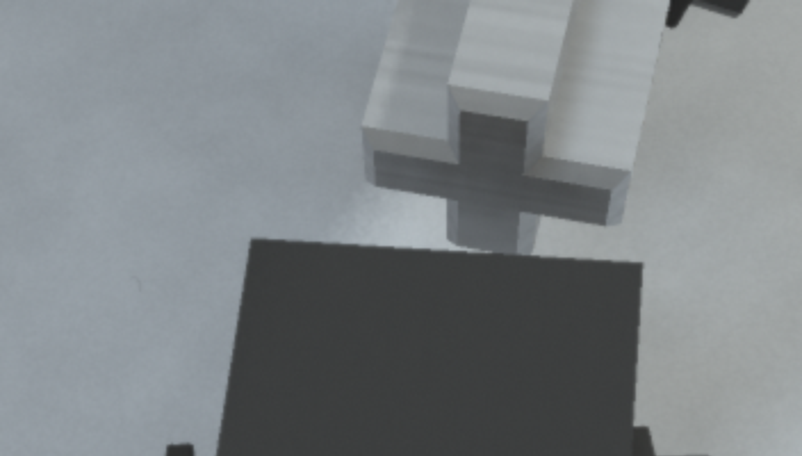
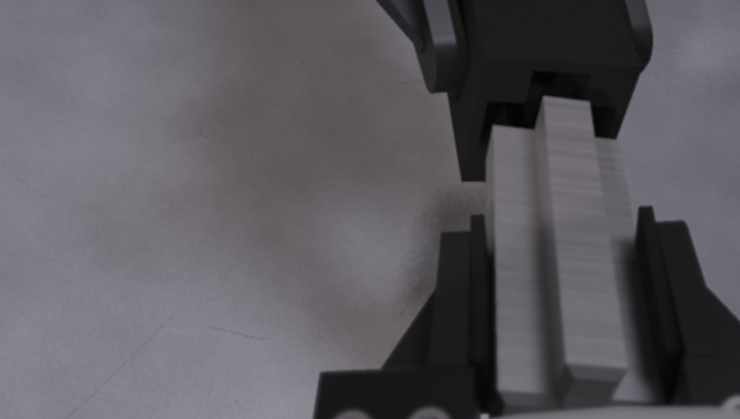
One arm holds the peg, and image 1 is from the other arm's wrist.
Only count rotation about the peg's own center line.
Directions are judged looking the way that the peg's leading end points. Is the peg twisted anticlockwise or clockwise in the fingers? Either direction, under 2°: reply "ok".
clockwise
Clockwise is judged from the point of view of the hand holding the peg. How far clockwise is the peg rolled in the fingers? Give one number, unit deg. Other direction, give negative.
13
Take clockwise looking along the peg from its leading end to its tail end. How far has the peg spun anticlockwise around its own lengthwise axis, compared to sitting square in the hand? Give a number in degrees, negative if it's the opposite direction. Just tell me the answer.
13
